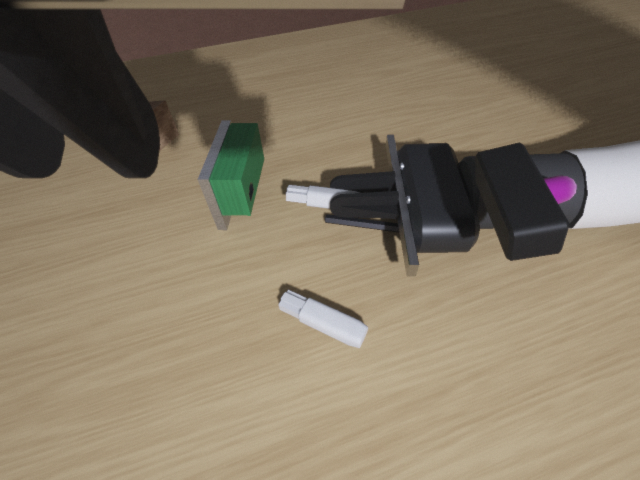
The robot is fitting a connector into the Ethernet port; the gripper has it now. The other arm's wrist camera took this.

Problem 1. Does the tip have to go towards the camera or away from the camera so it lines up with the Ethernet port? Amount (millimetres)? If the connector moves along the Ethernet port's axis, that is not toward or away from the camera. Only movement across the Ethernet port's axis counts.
Hard to tell from this view: somewhere between 7.0 mm towards and 6.0 mm away. I'd look again from closer, or from another side.
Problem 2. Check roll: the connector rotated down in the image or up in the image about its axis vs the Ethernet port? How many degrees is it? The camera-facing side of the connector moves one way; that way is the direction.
Hard to tell from this view: probably between 41° up and 11° up. I'd look again from closer, or from another side.
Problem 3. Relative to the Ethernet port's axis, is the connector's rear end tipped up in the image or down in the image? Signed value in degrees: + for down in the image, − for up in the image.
6
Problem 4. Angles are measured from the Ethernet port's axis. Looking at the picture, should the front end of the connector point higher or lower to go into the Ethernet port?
lower
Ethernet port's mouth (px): [251, 191]
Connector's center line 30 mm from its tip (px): [328, 198]
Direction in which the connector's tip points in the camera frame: [-0.99, -0.13, 0.08]
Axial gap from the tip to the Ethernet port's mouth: 26.6 mm
